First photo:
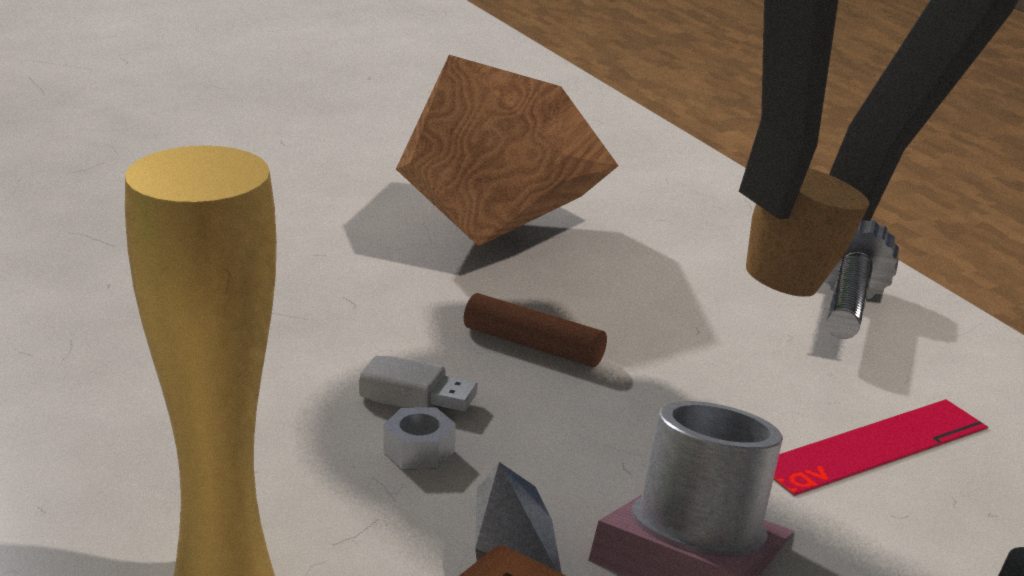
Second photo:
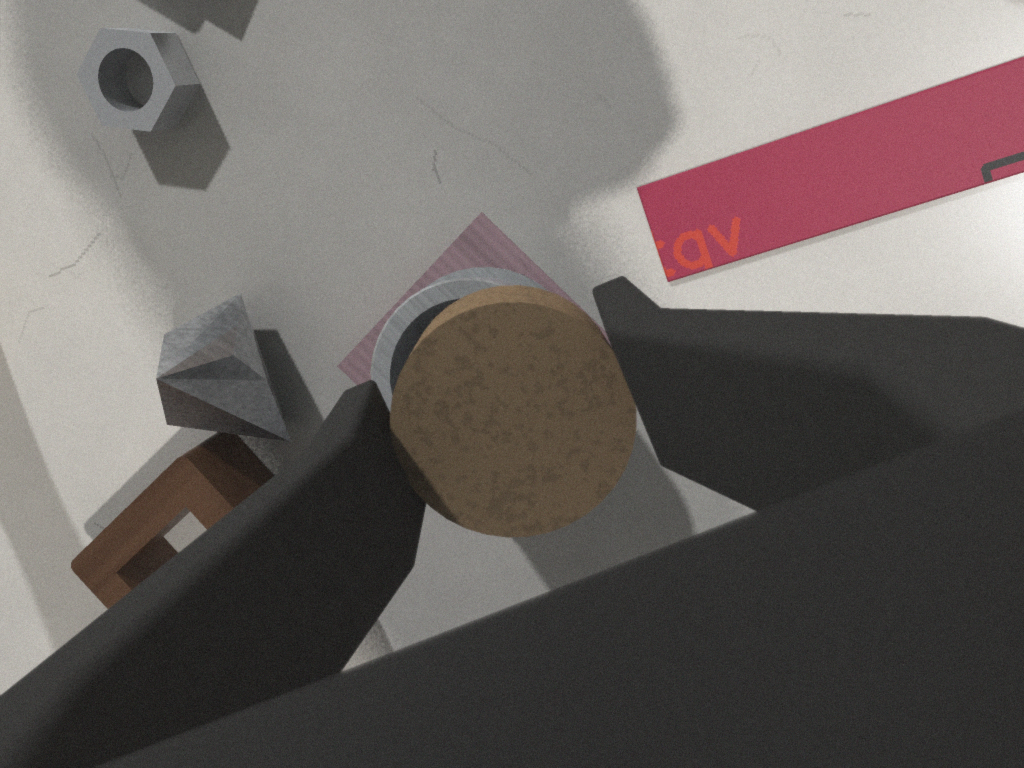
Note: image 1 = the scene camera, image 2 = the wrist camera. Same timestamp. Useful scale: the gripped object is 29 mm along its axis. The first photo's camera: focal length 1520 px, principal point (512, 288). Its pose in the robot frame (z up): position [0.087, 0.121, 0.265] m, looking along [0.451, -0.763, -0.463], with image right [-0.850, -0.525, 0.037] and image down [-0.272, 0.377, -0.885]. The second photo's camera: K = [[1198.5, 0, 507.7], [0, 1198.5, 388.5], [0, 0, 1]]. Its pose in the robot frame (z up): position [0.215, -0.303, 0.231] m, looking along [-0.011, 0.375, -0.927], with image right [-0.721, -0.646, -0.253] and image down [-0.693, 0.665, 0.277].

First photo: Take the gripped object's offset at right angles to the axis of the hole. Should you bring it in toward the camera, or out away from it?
In toward the camera

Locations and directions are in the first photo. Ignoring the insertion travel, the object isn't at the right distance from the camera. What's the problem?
It's too far from the camera.

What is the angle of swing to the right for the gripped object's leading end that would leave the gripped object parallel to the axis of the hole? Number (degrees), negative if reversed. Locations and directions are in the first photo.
+8

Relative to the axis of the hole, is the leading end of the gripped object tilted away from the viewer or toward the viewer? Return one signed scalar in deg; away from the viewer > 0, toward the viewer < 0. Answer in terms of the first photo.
+7

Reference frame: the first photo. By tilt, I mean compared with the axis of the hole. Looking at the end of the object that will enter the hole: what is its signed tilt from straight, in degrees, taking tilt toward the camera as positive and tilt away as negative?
-7°
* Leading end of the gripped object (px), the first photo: (780, 278)
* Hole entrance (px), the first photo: (721, 423)
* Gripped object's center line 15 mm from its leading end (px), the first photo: (800, 230)
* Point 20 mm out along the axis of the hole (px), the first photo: (736, 356)
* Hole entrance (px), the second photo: (467, 377)
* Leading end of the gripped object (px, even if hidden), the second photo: (512, 361)
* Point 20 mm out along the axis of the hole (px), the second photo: (453, 388)
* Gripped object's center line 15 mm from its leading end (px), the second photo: (512, 390)
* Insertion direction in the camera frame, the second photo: [0.08, -0.10, 0.99]
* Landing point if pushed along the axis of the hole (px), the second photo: (530, 343)
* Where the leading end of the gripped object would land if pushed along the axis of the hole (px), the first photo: (749, 418)

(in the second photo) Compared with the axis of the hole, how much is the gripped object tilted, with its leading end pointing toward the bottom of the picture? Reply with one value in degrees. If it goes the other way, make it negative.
-10

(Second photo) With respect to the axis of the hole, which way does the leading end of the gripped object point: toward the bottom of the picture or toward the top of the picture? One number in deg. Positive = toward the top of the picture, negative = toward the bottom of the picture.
+10
